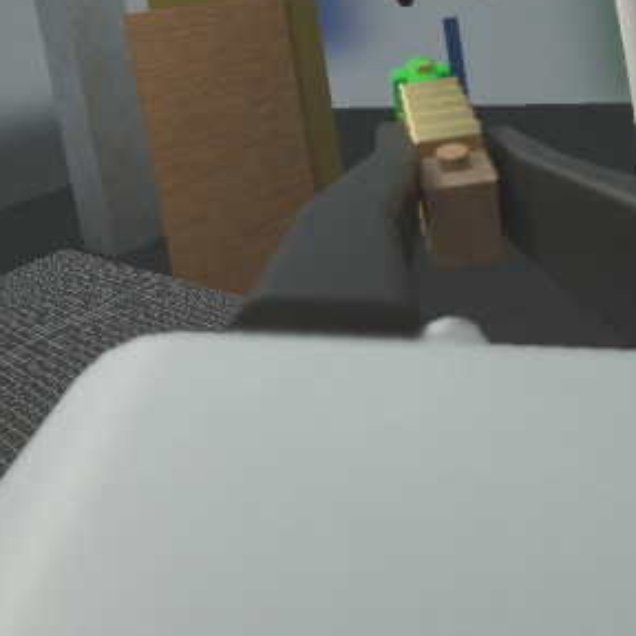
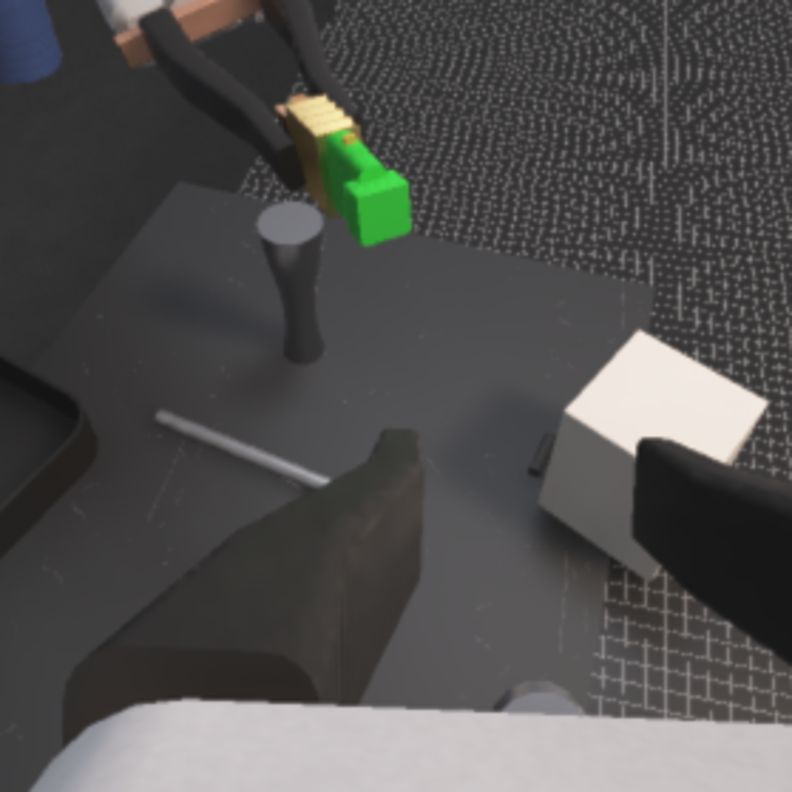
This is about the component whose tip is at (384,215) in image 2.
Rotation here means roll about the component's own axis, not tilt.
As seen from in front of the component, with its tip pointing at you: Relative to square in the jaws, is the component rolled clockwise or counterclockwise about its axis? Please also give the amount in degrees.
clockwise, 11°
